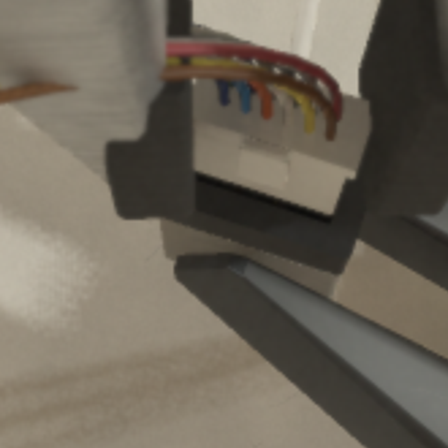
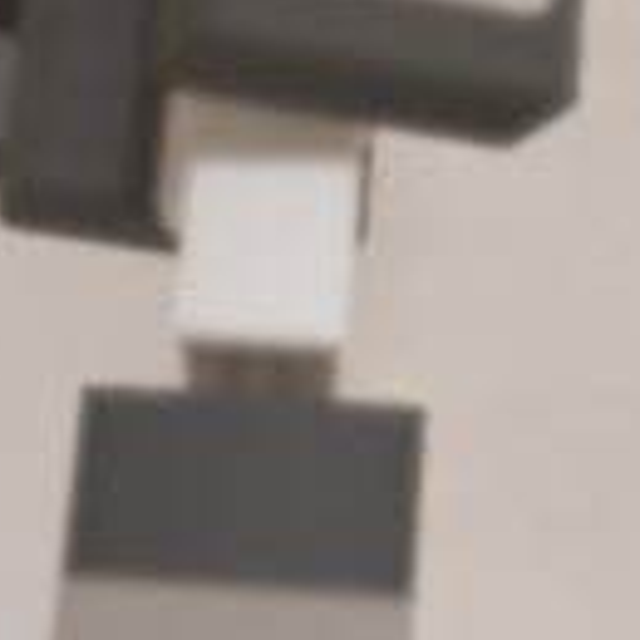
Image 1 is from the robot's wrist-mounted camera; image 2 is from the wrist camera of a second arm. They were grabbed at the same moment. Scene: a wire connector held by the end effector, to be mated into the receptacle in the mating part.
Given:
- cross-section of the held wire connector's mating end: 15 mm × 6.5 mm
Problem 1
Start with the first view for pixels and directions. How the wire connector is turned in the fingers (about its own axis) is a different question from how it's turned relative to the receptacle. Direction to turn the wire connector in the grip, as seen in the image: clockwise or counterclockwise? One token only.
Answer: counterclockwise
